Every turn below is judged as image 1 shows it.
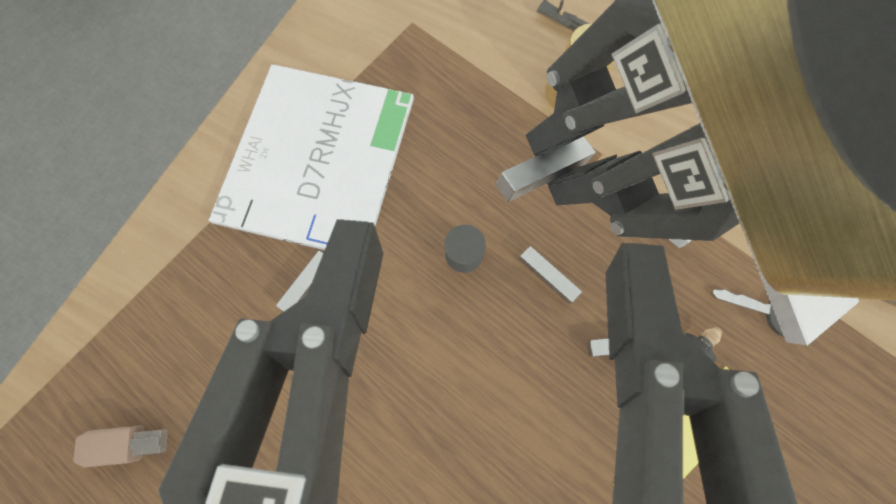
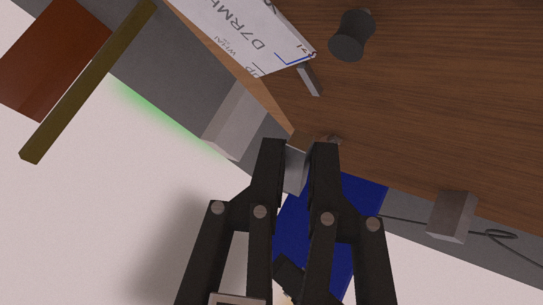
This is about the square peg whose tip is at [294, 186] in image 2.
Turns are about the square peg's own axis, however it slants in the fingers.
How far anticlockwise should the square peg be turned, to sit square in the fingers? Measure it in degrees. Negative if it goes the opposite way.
-22

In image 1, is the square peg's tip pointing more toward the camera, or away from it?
Toward
